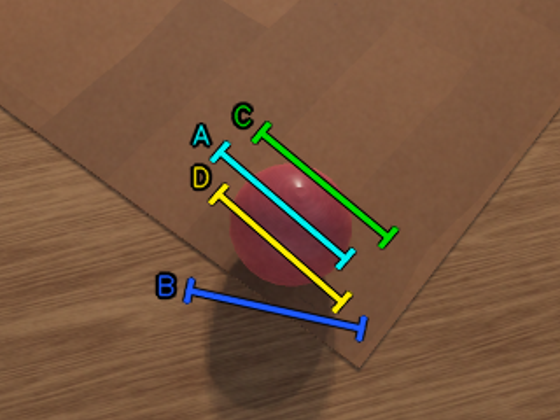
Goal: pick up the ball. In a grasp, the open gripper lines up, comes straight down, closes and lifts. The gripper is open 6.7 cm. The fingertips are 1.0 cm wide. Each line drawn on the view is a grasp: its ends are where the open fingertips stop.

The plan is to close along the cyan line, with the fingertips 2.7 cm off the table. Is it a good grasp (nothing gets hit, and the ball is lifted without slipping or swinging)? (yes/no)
yes
